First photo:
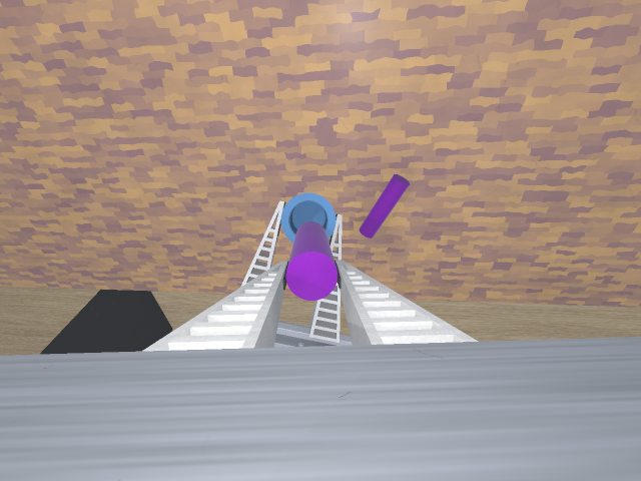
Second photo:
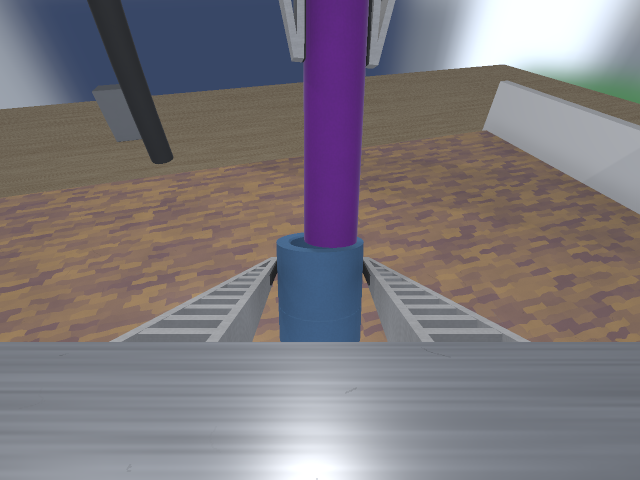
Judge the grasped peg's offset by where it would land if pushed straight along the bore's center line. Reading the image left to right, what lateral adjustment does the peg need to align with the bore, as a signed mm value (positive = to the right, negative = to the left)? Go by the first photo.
-2.1 mm

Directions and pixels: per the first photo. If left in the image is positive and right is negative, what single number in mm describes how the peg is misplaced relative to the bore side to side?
-2.1 mm

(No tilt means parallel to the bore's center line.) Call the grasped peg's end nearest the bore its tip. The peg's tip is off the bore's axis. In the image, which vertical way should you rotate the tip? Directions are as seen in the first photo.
Down

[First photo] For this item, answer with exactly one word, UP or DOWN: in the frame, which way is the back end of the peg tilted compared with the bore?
DOWN

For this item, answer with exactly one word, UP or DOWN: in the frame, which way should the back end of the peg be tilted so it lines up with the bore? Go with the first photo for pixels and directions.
UP

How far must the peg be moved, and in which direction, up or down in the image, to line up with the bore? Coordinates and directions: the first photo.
12.7 mm up
